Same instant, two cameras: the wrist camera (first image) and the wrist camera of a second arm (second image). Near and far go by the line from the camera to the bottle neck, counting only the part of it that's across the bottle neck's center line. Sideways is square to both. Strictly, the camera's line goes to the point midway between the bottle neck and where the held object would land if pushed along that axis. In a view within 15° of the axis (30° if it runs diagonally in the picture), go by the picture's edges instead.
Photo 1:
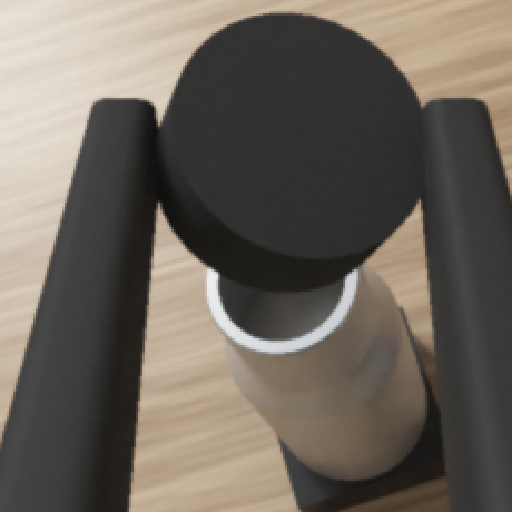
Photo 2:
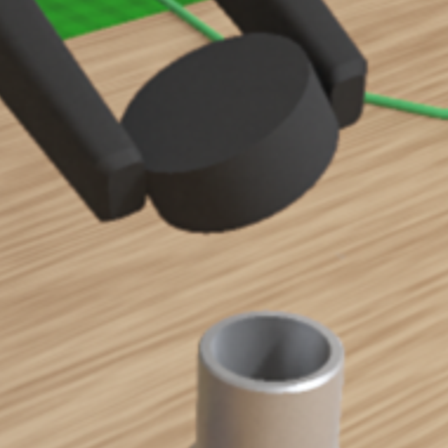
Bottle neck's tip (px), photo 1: (281, 278)
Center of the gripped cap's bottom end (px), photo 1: (275, 174)
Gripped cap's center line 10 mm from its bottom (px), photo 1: (300, 136)
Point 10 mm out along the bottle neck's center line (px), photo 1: (265, 251)
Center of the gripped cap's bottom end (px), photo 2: (245, 163)
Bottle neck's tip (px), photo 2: (271, 347)
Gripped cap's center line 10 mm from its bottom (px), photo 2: (216, 109)
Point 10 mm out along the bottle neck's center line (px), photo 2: (274, 289)
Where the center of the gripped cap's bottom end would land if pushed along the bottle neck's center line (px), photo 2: (238, 357)
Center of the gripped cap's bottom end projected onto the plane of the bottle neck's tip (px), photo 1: (322, 275)
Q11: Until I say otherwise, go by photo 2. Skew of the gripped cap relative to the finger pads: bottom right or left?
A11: Right
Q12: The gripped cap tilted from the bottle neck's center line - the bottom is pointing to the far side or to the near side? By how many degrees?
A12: 13° to the far side
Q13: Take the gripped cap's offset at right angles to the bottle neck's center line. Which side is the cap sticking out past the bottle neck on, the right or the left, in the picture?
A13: left
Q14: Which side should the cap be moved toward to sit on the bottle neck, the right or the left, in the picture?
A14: right
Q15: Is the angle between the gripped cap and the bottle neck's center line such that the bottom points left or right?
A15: Right
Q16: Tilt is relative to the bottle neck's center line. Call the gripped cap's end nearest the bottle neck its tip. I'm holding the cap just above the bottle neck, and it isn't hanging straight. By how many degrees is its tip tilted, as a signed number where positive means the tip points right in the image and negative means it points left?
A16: 24°
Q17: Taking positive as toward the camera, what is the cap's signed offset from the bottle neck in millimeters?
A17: +3 mm
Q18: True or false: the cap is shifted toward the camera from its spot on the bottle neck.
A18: True
